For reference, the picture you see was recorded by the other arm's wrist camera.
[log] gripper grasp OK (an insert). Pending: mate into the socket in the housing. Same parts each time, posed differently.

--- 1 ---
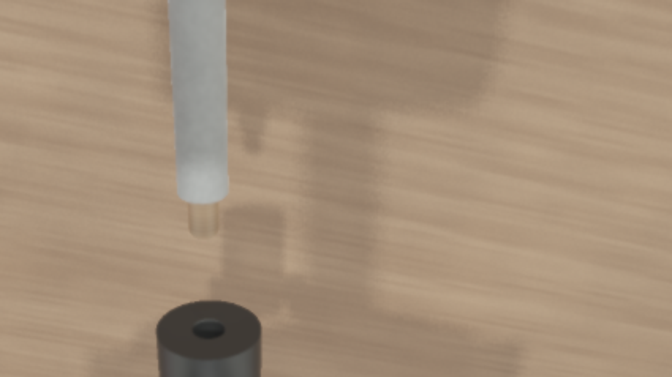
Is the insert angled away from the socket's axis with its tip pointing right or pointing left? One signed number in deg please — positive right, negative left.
0

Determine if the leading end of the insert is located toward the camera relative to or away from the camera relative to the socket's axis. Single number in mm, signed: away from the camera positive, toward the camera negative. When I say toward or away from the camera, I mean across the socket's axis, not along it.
0

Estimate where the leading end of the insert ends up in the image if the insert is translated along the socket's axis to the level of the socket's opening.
[206, 329]

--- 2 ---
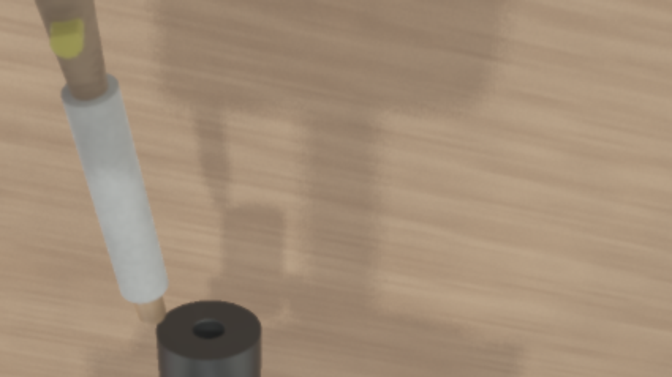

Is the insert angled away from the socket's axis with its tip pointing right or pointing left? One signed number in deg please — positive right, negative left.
8

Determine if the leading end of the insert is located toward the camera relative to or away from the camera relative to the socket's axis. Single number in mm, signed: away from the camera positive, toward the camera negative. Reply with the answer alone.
-1

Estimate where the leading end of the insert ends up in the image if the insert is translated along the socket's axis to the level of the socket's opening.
[154, 335]

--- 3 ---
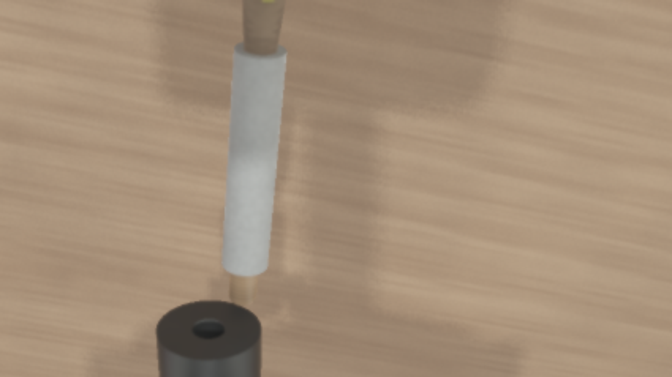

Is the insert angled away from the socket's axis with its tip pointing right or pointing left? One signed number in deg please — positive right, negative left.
-4

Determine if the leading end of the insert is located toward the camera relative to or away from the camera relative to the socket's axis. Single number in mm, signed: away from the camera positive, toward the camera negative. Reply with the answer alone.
6

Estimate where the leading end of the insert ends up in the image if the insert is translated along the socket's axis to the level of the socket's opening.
[242, 304]

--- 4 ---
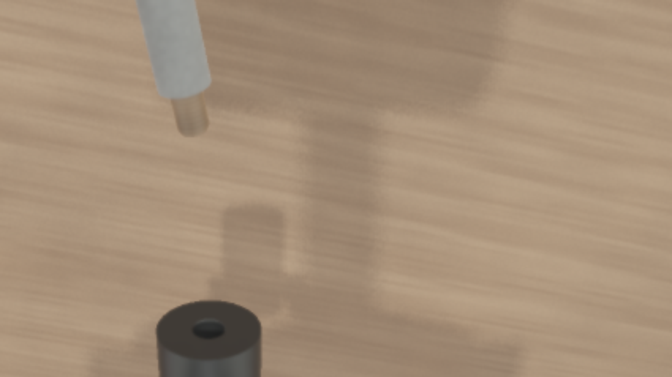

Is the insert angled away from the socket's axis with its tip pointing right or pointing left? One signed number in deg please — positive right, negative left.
10

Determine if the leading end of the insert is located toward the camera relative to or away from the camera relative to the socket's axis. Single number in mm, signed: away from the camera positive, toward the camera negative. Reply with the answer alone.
1

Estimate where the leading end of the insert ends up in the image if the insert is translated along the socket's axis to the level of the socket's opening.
[201, 326]

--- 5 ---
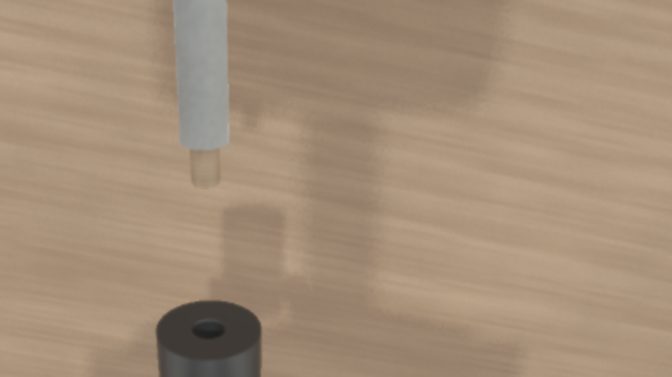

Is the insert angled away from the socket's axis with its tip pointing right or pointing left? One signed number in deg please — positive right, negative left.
0

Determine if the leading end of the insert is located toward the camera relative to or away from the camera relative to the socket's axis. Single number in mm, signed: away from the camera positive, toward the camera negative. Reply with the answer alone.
7

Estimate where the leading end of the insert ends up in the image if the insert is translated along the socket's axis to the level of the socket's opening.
[209, 300]
